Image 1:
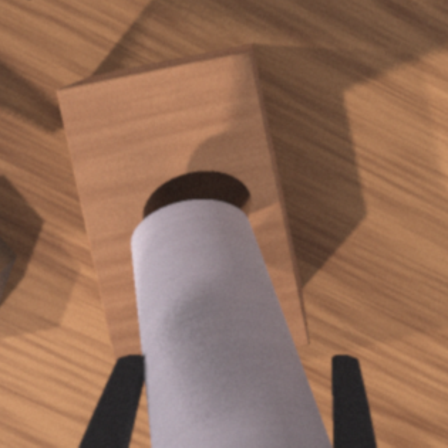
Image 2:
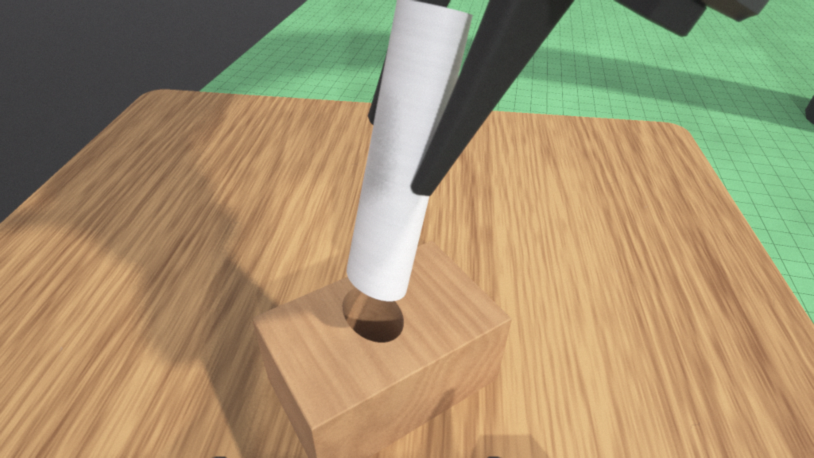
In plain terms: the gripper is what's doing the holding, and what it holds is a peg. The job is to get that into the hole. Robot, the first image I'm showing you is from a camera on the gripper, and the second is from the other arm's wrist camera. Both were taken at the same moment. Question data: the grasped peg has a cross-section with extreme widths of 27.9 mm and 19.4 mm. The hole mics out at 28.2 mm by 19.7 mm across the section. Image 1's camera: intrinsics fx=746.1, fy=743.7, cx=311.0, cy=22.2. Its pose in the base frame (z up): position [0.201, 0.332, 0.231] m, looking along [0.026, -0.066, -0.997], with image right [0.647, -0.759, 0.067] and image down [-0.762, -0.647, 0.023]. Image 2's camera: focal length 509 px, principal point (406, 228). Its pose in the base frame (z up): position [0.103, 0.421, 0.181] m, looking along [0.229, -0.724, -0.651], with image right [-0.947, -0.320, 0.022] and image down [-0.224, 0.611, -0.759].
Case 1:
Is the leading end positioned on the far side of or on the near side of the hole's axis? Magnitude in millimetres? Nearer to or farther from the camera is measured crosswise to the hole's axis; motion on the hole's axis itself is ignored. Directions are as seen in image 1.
Far side, 2 mm
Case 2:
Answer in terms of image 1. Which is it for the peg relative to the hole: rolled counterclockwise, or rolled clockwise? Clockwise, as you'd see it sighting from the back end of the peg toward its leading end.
Clockwise
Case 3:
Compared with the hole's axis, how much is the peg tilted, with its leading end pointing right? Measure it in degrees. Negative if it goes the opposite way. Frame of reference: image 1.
-16.9
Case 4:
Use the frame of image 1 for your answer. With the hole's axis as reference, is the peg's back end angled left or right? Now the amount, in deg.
Right, 16.9 degrees
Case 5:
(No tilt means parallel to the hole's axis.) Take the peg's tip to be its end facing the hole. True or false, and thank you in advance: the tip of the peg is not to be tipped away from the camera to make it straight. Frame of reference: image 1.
False
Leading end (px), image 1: (192, 236)
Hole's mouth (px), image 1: (197, 209)
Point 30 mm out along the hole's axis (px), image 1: (185, 247)
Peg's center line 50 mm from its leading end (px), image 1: (230, 400)
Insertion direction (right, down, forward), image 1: [-0.07, -0.02, 1.00]
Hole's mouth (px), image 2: (372, 313)
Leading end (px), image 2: (376, 278)
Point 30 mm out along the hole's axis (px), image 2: (370, 252)
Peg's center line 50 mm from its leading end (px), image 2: (406, 135)
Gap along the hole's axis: 17 mm
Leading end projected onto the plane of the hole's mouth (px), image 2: (377, 311)
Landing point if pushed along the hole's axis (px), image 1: (198, 215)
